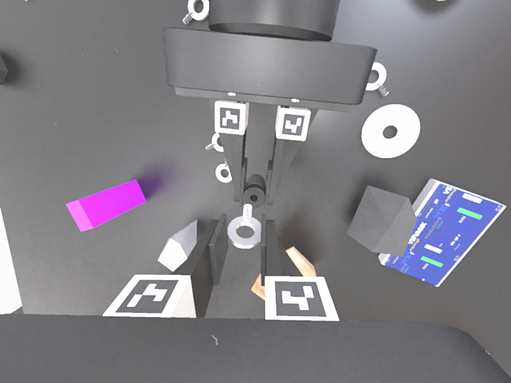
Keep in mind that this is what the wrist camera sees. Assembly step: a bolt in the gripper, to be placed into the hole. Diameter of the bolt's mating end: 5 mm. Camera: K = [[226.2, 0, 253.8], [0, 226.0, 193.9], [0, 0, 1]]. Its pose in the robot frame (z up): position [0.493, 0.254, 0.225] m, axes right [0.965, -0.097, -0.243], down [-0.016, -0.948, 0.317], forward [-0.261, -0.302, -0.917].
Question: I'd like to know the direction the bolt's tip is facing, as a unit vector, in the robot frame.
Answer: [-0.10, 0.47, -0.87]
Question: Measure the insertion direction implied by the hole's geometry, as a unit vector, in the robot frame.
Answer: [-0.20, 0.05, -0.98]
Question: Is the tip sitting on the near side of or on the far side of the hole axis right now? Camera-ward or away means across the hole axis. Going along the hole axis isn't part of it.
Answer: Near side
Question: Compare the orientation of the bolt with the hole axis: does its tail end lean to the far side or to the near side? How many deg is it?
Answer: Far side, 26°
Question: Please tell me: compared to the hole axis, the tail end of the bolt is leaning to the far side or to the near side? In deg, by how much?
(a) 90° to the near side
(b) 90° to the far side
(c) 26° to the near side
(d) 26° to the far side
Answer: d
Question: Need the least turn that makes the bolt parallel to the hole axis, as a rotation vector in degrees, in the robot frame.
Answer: [-25, 4, 5]
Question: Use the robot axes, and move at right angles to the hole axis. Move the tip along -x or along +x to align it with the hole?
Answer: +x
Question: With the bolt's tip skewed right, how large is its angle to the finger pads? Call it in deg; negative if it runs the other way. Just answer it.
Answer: 2
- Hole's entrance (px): (253, 198)
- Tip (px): (248, 206)
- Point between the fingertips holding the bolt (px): (244, 230)
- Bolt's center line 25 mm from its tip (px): (244, 241)
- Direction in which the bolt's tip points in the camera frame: [0.07, -0.72, 0.69]
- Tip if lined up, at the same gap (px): (252, 209)
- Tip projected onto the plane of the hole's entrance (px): (250, 195)
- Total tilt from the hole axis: 26°
